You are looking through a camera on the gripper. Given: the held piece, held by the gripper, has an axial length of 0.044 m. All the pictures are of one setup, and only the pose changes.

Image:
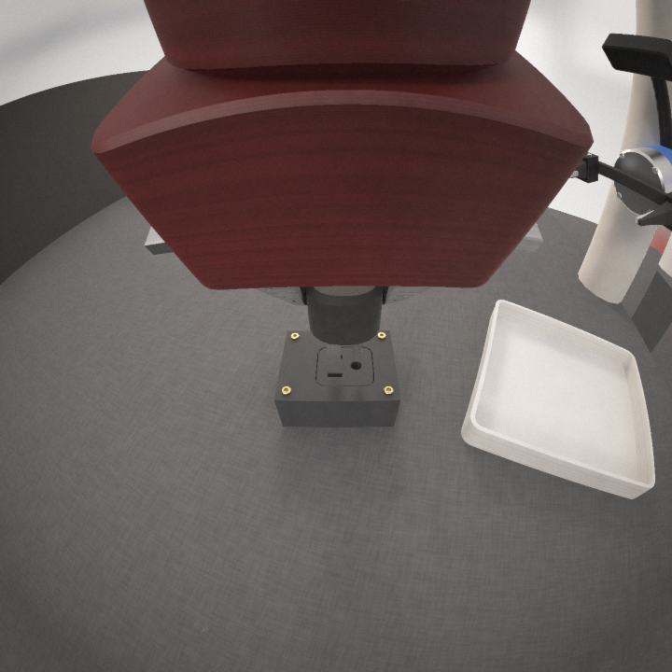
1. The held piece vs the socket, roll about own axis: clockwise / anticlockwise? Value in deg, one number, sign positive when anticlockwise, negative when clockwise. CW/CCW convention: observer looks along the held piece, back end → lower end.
0.0
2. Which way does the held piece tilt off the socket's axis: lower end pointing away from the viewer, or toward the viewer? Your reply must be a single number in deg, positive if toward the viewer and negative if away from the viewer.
0.0
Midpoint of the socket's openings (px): [344, 365]
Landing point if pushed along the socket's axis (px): [344, 365]
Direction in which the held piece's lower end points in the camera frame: [0.02, 0.73, 0.69]

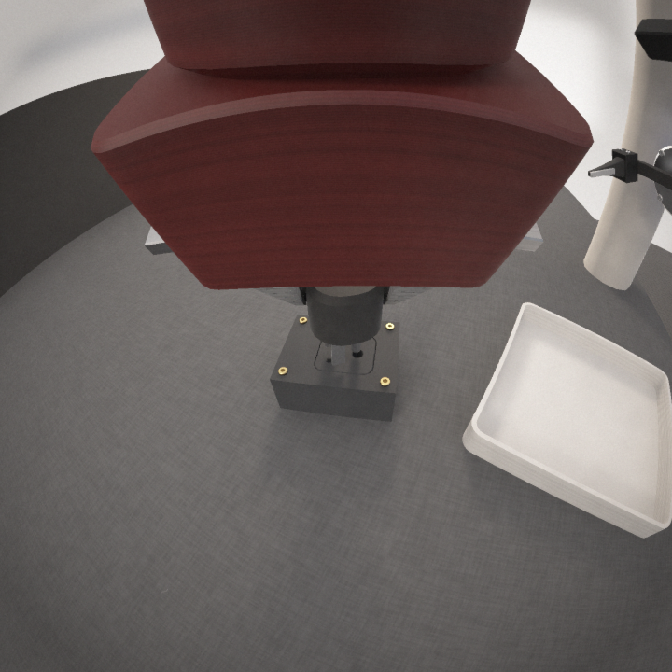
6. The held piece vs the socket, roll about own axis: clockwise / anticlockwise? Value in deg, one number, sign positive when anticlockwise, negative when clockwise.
26.7
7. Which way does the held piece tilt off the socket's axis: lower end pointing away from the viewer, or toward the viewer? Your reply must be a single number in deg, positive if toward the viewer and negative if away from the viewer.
-0.3
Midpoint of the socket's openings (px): [346, 352]
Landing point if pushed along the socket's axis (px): [345, 356]
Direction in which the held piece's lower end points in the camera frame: [0.02, 0.73, 0.69]

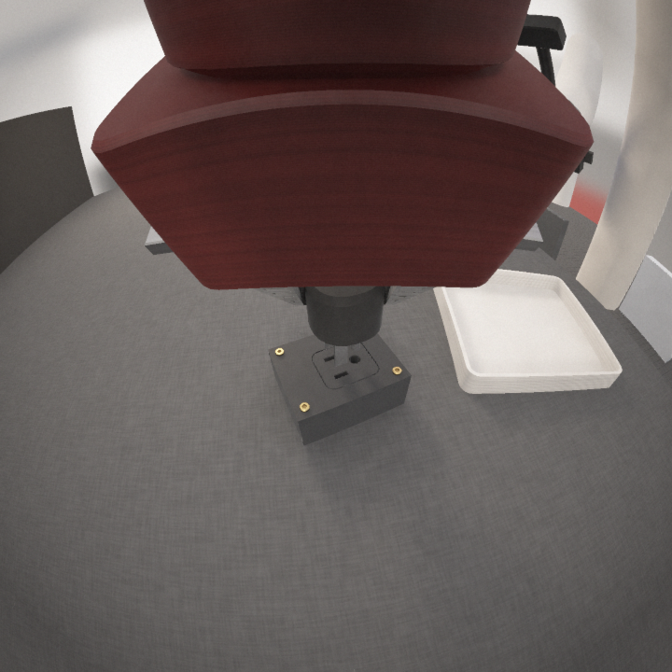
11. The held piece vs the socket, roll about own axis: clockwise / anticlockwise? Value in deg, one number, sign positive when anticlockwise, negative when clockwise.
0.0
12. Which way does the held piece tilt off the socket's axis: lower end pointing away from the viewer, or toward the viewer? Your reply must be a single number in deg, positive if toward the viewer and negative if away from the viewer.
0.3
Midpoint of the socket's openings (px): [344, 363]
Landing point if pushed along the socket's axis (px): [344, 362]
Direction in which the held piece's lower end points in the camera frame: [0.02, 0.73, 0.69]

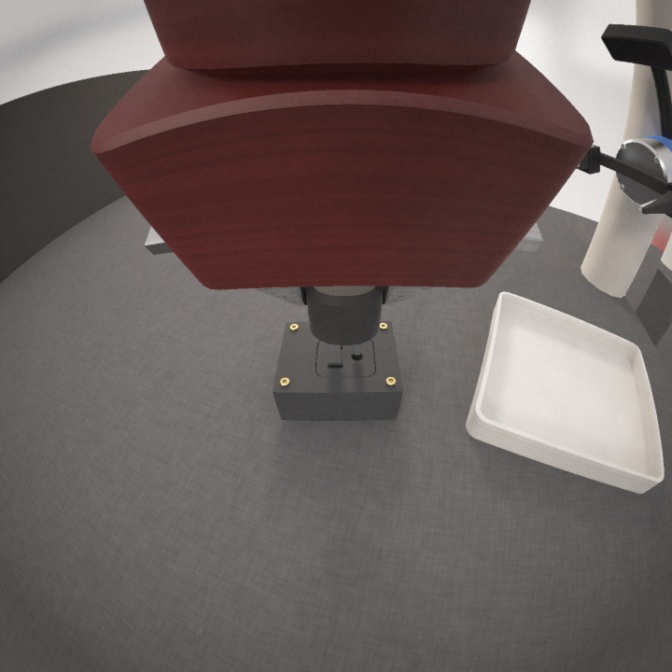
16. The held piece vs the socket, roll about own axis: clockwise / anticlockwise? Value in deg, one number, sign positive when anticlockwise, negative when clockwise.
0.0
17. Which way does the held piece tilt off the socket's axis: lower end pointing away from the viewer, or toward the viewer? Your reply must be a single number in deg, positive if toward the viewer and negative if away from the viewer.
0.0
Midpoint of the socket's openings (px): [345, 356]
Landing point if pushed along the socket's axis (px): [344, 356]
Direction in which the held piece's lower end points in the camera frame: [0.02, 0.73, 0.69]

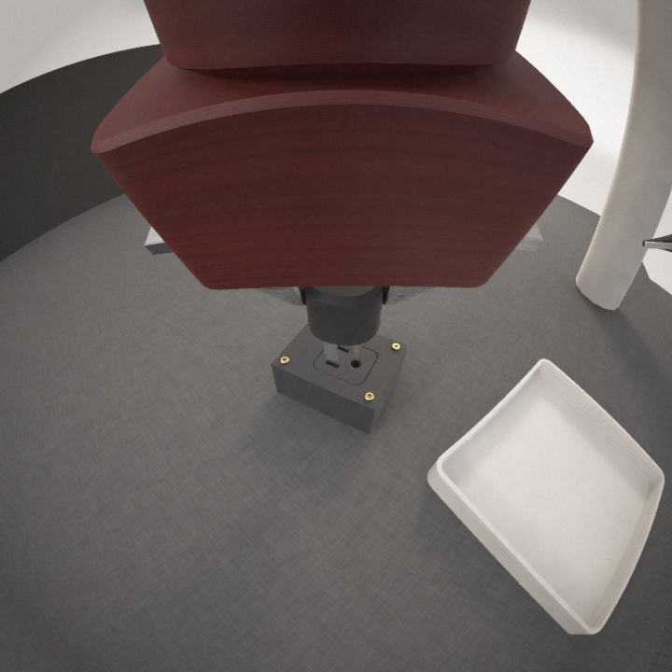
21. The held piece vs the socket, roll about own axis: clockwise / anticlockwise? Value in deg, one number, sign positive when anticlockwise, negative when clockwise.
10.1
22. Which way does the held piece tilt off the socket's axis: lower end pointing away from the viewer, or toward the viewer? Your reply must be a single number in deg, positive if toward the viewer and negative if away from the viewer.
0.4
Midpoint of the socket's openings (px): [346, 359]
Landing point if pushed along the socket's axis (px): [343, 368]
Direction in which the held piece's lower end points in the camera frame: [0.02, 0.73, 0.69]
